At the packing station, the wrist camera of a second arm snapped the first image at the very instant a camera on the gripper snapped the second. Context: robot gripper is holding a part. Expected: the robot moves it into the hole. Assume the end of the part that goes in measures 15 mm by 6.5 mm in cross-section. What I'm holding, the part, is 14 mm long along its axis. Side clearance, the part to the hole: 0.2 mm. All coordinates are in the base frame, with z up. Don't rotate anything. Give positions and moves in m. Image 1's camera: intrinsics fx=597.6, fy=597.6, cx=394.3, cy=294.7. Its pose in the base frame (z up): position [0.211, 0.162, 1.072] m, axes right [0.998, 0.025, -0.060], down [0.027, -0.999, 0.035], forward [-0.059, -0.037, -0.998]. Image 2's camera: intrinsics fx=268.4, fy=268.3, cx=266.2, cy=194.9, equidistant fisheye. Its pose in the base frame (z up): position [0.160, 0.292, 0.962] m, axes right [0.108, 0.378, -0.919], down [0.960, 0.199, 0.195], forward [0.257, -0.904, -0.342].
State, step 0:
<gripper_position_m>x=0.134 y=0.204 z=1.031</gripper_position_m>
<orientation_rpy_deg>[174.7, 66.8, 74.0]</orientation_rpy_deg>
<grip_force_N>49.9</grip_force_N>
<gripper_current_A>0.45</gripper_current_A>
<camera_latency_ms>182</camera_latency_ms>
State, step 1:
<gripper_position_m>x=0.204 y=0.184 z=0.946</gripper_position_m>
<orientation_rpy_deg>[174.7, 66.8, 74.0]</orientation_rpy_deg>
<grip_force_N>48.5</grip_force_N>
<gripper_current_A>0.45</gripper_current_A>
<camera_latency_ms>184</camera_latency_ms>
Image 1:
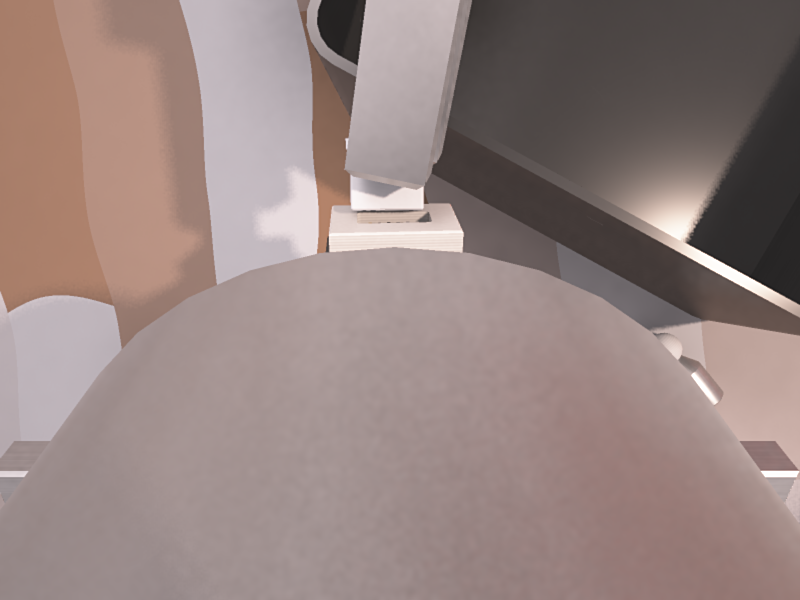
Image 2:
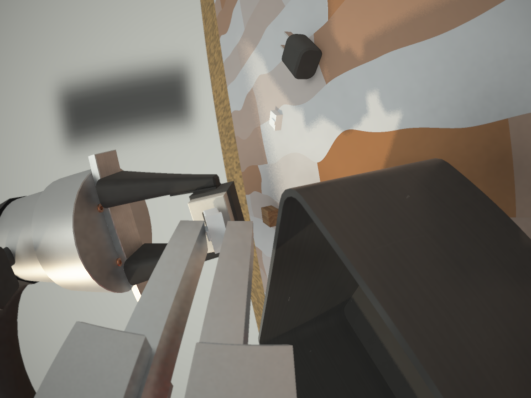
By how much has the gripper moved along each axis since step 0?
x=0.070 y=-0.020 z=-0.085

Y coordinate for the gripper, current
0.184 m

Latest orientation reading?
[174.7, 66.8, 74.0]
